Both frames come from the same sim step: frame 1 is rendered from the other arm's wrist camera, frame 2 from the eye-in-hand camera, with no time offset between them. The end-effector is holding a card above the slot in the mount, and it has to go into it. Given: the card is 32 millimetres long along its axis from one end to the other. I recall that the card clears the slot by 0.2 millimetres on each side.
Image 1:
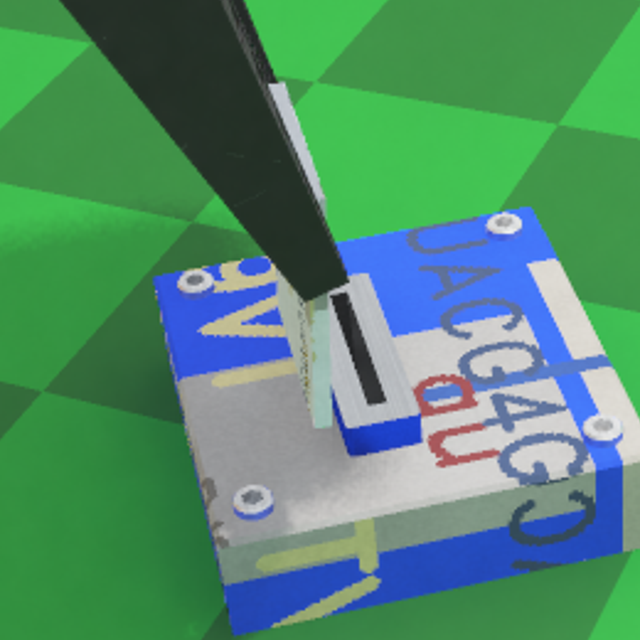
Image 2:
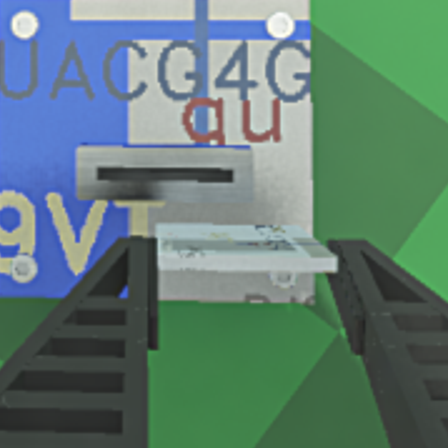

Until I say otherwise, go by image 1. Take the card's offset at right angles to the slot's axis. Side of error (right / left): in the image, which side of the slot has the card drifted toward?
Left
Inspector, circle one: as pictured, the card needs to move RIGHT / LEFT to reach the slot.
Right
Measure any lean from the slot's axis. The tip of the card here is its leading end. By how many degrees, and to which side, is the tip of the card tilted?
4° to the left
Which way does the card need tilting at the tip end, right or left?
Right
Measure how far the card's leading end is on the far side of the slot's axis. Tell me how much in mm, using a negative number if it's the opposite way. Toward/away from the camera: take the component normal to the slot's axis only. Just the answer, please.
-11.5
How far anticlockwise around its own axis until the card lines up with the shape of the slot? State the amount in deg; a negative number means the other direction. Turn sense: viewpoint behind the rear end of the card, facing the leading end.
0
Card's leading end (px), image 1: (304, 366)
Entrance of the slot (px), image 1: (357, 346)
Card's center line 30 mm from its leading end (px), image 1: (295, 154)
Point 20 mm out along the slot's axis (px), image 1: (342, 215)
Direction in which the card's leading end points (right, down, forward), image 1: [-0.03, 0.72, 0.70]
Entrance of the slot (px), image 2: (164, 174)
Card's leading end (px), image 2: (227, 231)
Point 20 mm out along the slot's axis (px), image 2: (163, 193)
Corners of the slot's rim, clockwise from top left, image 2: (96, 166), (233, 168), (233, 182), (96, 180)
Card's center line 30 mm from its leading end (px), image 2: (245, 261)
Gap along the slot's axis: 6.8 mm
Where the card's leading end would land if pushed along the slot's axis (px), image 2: (225, 222)
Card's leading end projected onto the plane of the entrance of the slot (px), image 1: (310, 409)
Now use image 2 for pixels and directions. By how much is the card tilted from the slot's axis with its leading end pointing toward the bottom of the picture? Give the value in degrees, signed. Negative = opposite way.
4
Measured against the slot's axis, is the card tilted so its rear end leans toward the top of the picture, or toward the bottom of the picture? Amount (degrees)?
Up, 4°
